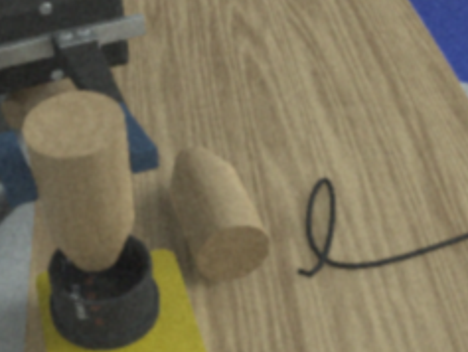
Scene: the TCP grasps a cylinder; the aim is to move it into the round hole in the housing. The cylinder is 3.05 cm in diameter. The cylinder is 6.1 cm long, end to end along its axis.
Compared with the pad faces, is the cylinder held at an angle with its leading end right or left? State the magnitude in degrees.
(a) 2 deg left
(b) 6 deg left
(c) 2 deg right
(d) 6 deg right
c
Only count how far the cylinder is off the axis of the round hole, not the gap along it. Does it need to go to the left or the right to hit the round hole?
right
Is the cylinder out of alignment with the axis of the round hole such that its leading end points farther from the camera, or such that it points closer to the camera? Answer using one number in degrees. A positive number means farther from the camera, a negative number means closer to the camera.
+5
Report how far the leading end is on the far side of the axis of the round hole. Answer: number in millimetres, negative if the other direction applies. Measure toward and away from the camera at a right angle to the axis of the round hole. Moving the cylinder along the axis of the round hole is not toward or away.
+5.3
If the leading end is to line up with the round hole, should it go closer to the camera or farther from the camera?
Closer
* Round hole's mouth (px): [99, 264]
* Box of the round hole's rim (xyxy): [56, 234, 143, 297]
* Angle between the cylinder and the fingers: 103 deg
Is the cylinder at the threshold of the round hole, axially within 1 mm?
Yes
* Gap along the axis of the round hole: 0.9 mm
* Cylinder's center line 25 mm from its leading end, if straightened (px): [88, 200]
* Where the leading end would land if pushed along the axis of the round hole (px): [95, 254]
